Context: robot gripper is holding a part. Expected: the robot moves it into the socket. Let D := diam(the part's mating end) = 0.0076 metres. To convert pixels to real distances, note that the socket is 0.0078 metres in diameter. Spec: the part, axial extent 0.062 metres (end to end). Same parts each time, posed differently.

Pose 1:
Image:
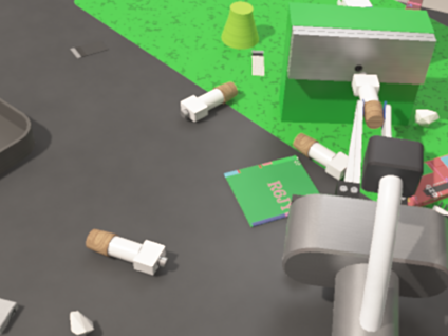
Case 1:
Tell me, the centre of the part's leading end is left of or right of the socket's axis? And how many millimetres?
right, 2.4 mm

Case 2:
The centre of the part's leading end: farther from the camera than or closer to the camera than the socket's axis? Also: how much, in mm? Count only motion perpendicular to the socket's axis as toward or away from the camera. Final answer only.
farther, 2.0 mm

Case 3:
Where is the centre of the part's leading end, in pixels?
[363, 75]

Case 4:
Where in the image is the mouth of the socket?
[358, 68]

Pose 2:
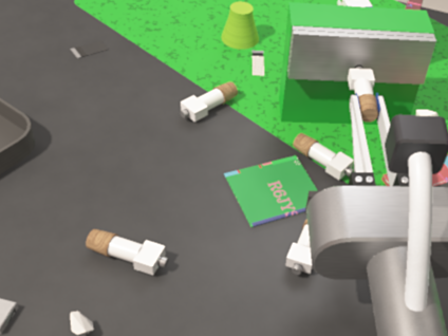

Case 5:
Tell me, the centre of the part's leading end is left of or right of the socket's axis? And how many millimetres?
0.0 mm

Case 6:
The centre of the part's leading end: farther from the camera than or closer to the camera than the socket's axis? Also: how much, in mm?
0.0 mm

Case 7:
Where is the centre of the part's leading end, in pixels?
[358, 69]

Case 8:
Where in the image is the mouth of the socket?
[358, 68]

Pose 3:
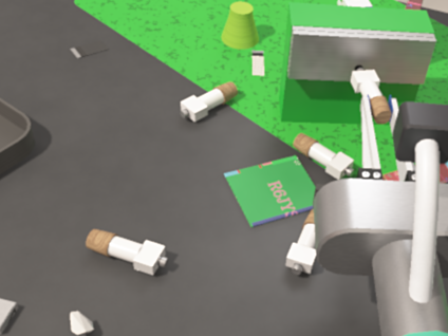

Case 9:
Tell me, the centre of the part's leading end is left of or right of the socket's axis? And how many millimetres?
right, 0.6 mm

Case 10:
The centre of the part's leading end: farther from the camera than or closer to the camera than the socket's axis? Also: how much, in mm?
closer, 1.8 mm

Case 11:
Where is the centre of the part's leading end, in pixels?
[360, 71]

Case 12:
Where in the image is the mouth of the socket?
[358, 68]

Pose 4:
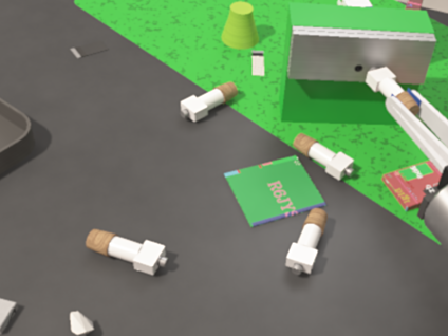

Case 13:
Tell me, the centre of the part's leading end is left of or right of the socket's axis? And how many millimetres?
right, 11.5 mm

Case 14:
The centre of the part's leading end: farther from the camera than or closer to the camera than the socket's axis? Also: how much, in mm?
farther, 4.7 mm

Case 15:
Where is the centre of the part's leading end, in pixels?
[372, 70]

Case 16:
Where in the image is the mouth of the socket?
[358, 68]

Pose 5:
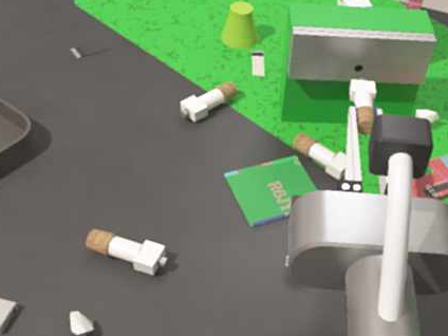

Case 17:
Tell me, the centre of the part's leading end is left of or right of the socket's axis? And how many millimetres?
0.0 mm

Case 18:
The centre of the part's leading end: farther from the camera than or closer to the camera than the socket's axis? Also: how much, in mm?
0.0 mm

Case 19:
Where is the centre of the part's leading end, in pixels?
[361, 81]

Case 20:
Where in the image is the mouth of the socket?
[358, 68]

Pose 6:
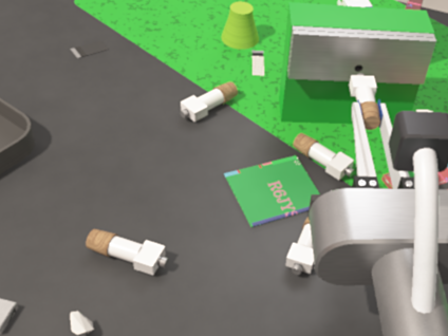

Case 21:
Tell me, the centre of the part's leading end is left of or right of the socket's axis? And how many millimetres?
0.0 mm

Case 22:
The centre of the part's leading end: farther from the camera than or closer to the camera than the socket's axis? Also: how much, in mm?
0.0 mm

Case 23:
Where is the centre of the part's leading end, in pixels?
[360, 76]

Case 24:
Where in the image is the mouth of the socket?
[358, 68]
